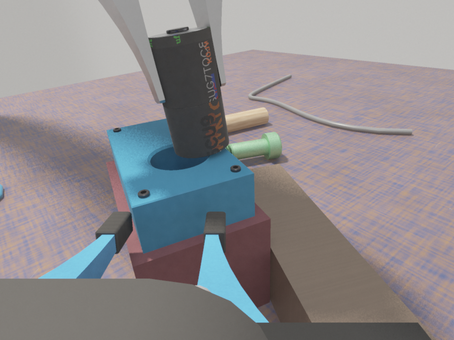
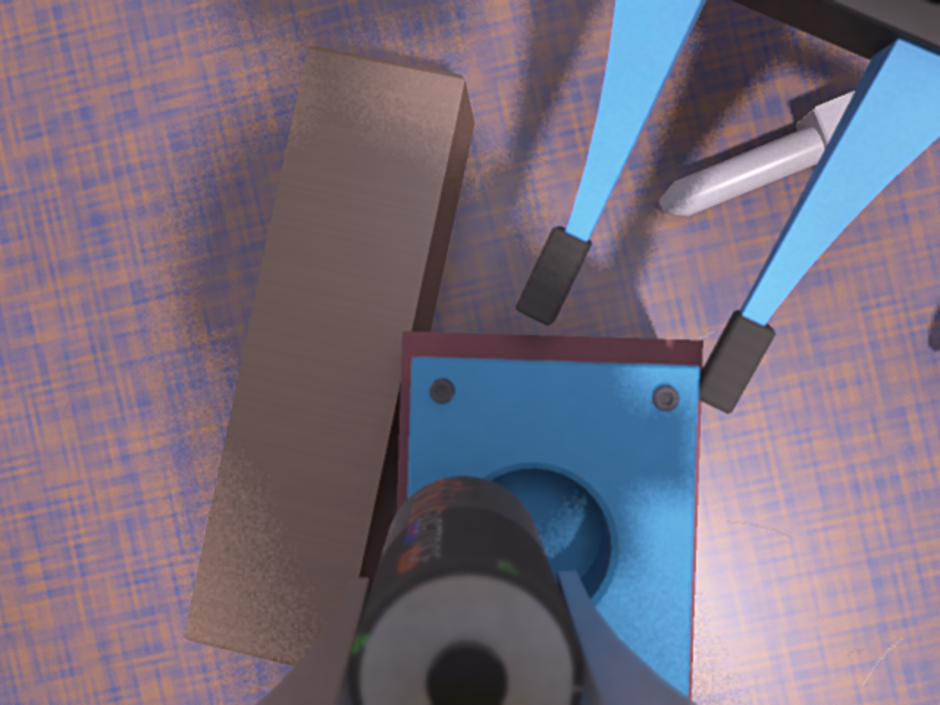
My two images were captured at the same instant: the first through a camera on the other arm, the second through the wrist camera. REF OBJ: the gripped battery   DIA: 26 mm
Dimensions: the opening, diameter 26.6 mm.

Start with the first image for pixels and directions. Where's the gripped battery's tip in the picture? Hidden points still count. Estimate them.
[202, 146]
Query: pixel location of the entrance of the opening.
[179, 155]
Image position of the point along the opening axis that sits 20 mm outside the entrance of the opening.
[172, 113]
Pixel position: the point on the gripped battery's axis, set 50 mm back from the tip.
[177, 32]
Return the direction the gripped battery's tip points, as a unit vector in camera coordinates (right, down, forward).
[0.16, 0.87, 0.47]
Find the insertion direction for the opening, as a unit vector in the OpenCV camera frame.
[0.06, 0.87, 0.48]
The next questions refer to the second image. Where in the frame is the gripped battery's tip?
[463, 551]
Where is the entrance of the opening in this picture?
[533, 547]
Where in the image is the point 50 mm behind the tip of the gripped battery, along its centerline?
[466, 680]
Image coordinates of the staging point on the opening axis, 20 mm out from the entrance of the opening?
[534, 578]
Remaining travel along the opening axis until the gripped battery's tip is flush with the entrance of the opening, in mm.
1 mm
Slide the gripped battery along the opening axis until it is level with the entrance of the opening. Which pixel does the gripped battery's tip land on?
[463, 549]
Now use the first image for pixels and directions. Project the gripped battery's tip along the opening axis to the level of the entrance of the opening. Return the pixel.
[202, 148]
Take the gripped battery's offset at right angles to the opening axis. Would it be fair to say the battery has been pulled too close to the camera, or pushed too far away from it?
pushed
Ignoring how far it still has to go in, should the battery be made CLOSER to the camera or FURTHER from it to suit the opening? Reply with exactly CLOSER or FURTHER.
CLOSER
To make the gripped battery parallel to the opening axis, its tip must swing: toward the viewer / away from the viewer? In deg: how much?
away, 1°
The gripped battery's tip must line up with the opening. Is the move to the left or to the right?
left
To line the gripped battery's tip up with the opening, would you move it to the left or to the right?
left
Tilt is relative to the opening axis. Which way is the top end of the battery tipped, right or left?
It's tipped left.
